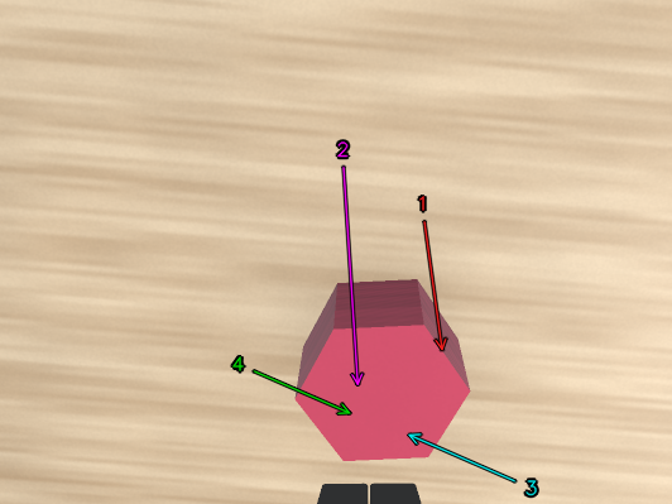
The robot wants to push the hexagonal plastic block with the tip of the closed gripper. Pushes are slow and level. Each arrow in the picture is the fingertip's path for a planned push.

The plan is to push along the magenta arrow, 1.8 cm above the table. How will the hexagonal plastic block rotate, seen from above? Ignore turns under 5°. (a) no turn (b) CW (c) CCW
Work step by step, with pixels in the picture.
The push goes from (343, 166) to (357, 384).
In the picture, it goes mostly down.
The center of mass is at (381, 367). Projected to the push's height, it's at (381, 379).
The push's line passes left of the center of mass.
Pushing down, left of the center of mass, turns it counterclockwise.
Answer: c
